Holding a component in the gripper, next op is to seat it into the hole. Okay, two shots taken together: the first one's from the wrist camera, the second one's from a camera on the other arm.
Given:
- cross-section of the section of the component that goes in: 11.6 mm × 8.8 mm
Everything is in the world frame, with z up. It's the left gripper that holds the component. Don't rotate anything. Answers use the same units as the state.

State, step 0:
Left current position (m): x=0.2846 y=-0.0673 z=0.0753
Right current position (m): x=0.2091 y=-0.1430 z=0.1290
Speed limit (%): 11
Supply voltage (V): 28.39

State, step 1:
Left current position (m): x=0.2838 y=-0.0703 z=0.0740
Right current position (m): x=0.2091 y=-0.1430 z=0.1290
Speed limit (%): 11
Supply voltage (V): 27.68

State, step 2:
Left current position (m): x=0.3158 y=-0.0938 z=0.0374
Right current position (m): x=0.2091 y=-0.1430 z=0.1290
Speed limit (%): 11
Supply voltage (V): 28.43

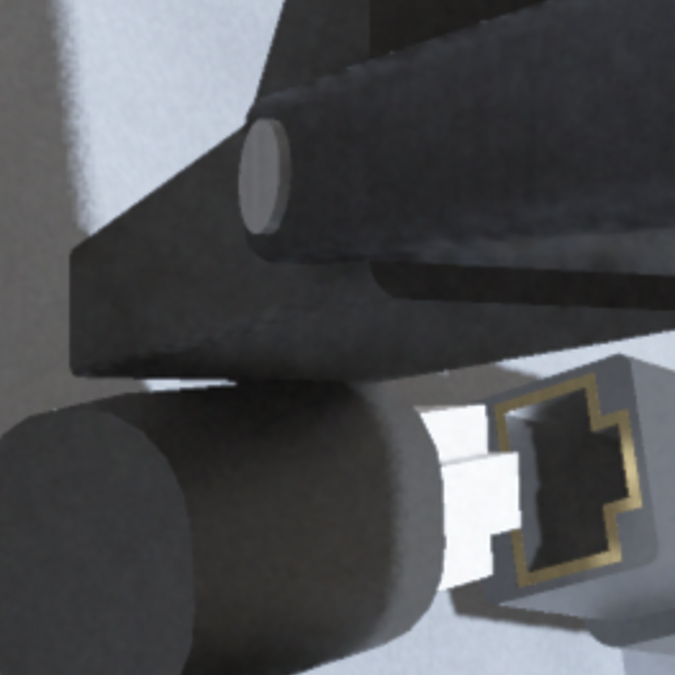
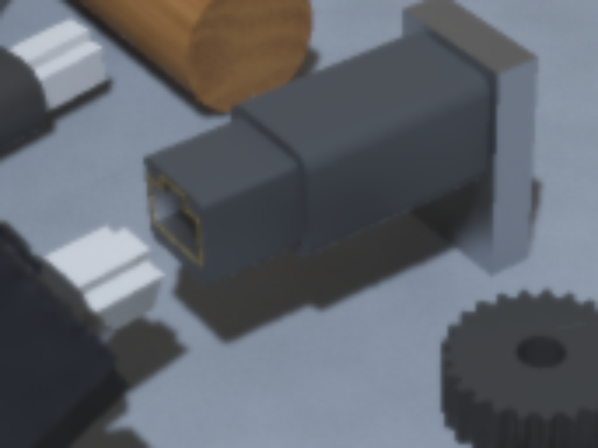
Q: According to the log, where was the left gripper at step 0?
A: x=0.2846 y=-0.0673 z=0.0753
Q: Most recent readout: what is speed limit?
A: 11%
